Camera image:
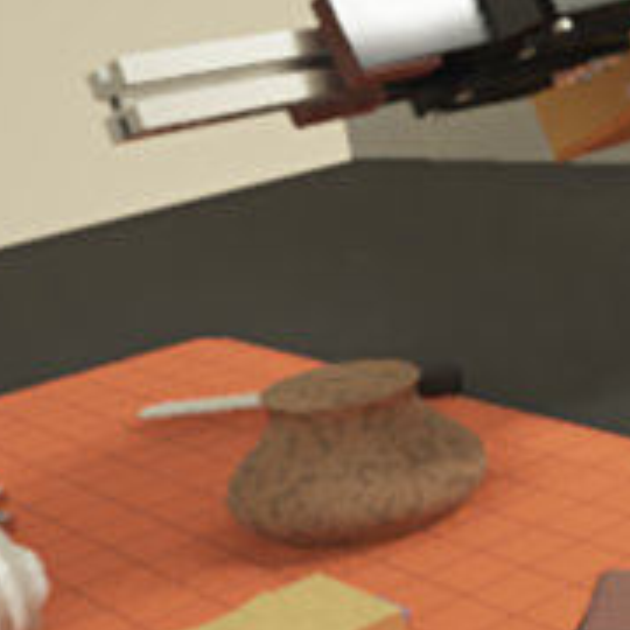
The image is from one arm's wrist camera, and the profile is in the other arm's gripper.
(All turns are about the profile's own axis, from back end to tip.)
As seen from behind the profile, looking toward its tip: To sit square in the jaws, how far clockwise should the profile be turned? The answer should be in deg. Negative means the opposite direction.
8
